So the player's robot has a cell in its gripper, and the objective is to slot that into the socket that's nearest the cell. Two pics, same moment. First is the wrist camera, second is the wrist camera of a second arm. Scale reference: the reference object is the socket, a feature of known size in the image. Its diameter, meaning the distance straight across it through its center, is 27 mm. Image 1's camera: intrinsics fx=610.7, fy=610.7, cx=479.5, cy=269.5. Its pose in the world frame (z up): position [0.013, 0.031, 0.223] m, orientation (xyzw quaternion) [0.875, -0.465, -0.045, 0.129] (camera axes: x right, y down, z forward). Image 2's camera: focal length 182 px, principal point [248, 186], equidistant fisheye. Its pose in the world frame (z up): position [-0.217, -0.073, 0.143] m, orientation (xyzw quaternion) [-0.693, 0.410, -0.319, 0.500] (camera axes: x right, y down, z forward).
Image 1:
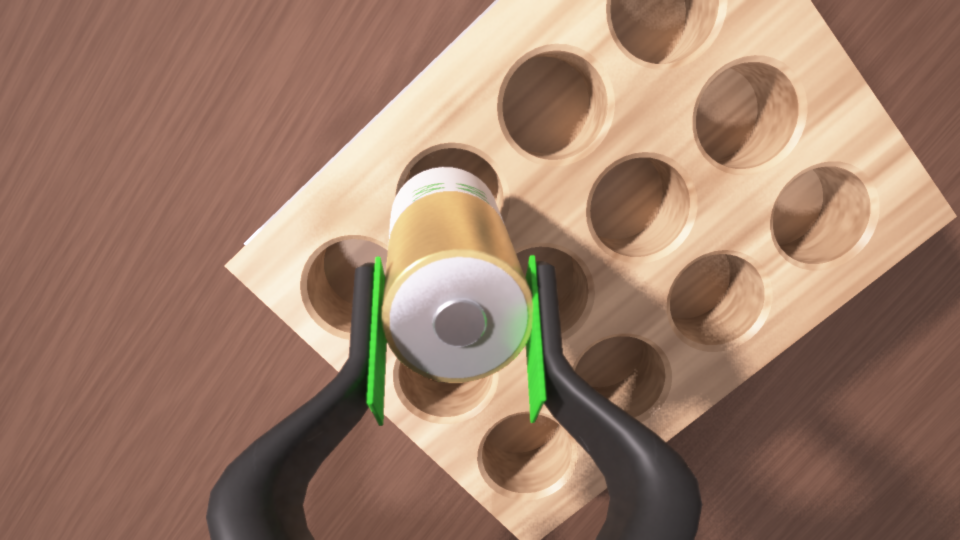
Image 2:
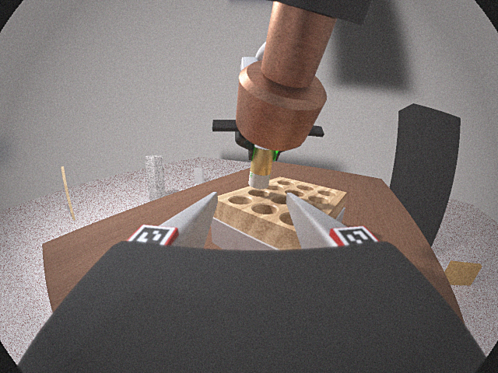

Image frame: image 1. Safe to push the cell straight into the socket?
No. Swing the cell's tail end 3 deg left and 9 deg toward the top of the picture, pivoting on its leading end. Move the cell 1.9 mm right and 2.5 mm toward the top of the picture. Then slide it straight in.
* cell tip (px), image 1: [445, 218]
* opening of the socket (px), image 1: [452, 200]
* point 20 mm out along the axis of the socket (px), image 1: [452, 214]
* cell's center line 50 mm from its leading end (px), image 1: [459, 320]
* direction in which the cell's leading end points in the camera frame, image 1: [-0.10, -0.42, 0.90]
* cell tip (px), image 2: [258, 184]
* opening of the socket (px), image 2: [259, 192]
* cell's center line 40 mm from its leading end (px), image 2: [262, 154]
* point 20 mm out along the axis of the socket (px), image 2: [259, 178]
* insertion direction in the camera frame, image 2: [-0.03, 0.95, 0.30]
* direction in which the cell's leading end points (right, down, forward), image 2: [-0.11, 0.89, 0.44]
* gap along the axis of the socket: 11.9 mm
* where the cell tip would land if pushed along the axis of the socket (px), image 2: [258, 193]
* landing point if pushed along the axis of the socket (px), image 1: [445, 210]
